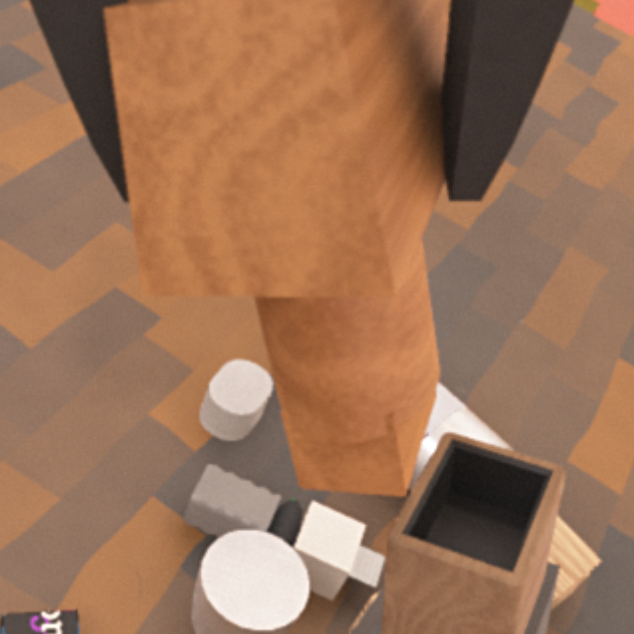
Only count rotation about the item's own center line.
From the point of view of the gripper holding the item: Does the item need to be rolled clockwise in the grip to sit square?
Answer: no
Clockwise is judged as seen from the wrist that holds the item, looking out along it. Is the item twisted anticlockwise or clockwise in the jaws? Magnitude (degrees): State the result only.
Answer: clockwise, 18 deg
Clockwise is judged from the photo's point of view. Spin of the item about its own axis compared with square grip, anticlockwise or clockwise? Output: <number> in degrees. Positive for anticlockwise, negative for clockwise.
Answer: -18
